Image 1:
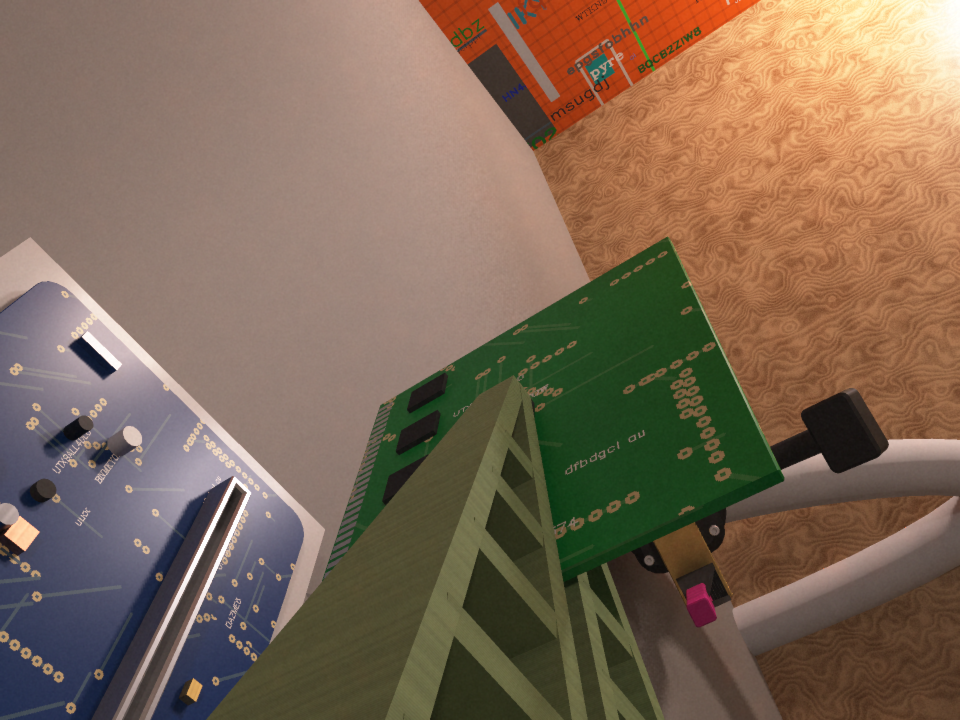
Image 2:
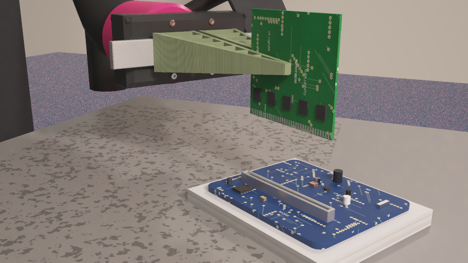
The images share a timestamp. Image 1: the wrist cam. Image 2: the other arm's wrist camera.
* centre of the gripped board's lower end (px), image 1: [345, 520]
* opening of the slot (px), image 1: [181, 616]
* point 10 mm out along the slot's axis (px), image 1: [220, 595]
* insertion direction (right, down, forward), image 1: [-0.82, 0.48, 0.31]
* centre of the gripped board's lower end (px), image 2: [288, 125]
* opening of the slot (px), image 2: [284, 188]
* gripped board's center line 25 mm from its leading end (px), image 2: [289, 84]
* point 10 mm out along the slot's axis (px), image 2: [284, 173]
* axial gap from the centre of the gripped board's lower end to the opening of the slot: 41 mm
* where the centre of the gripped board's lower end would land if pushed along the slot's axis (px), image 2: [285, 187]
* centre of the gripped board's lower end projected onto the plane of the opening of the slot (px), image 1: [175, 611]
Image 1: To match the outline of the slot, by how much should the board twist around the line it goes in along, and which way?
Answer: Anticlockwise, 3°.
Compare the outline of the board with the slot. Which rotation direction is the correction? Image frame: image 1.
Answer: Counterclockwise
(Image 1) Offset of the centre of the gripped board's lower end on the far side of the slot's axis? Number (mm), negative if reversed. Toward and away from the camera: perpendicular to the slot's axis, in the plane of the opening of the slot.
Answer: -1
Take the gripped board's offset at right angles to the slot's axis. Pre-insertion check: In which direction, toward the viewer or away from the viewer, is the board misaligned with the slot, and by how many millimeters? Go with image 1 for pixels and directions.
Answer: Toward the viewer, 1 mm
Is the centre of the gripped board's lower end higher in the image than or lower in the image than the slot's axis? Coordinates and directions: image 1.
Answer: higher
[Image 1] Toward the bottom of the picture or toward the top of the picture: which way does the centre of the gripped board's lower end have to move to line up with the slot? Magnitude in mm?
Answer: down, 1 mm
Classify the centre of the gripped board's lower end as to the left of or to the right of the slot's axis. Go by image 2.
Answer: right
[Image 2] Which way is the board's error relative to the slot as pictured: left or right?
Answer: Right
